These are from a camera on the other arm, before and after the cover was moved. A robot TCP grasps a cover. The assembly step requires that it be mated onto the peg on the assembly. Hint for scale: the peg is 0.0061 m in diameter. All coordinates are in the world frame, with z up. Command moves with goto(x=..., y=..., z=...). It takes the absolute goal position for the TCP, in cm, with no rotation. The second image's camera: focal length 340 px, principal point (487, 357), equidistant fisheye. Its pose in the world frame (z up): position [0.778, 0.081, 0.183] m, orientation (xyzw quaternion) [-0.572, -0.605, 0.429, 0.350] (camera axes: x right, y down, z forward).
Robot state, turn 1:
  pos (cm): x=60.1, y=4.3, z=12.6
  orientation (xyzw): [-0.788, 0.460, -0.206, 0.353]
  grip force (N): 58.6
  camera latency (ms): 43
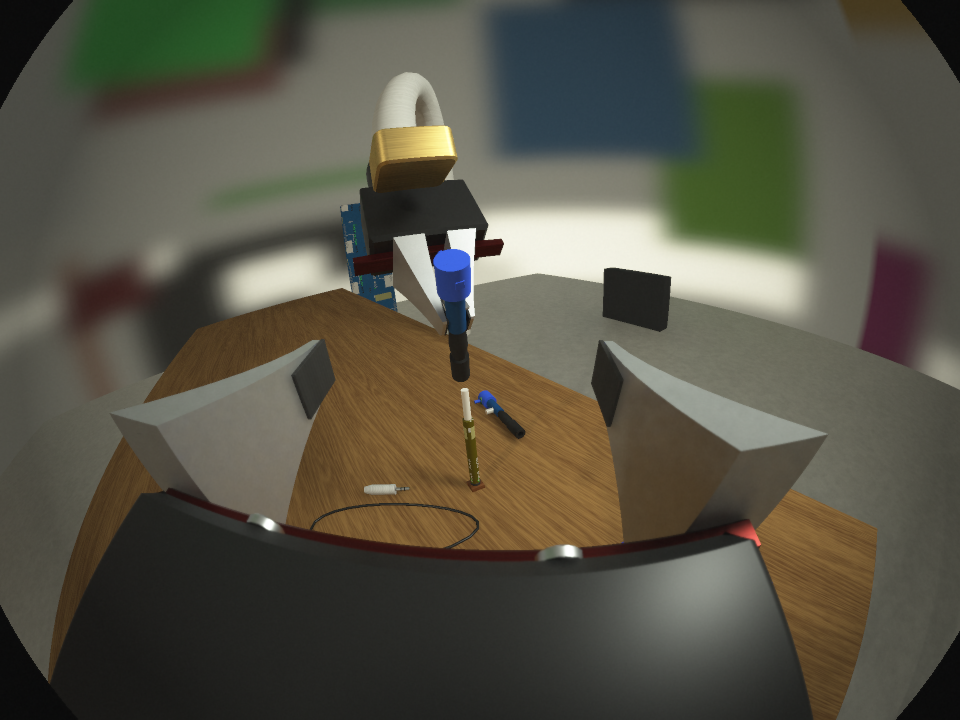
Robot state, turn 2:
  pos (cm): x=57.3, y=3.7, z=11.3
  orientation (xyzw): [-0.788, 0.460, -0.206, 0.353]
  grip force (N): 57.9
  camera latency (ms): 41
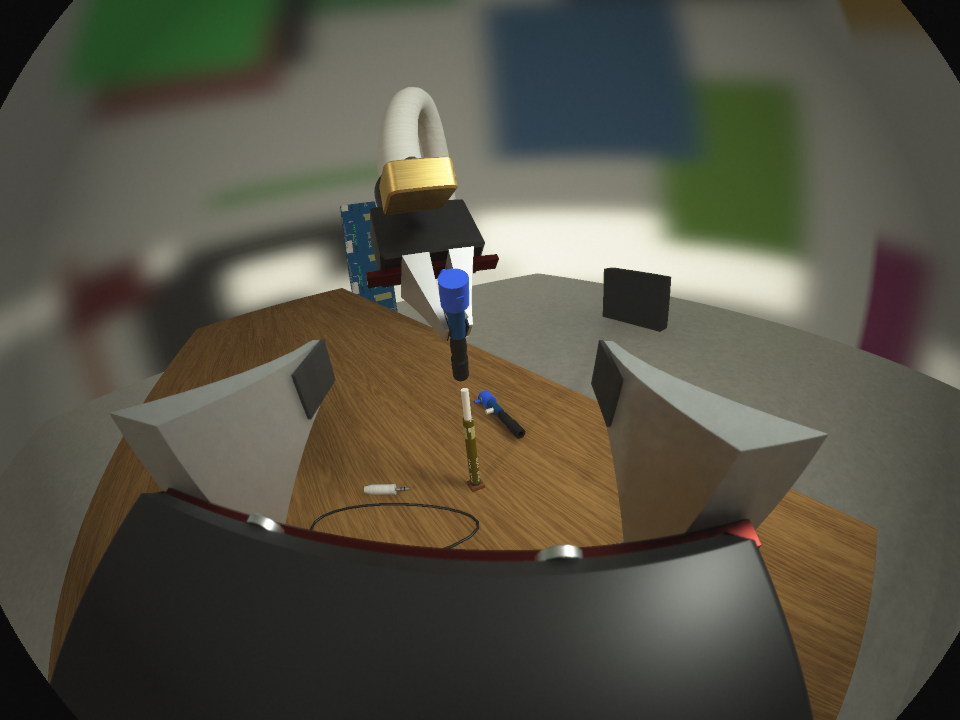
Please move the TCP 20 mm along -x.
goto(x=55.3, y=3.7, z=11.3)
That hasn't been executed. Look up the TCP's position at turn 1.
x=60.1, y=4.3, z=12.6
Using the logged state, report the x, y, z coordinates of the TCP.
x=57.3, y=3.7, z=11.3
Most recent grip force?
57.9 N
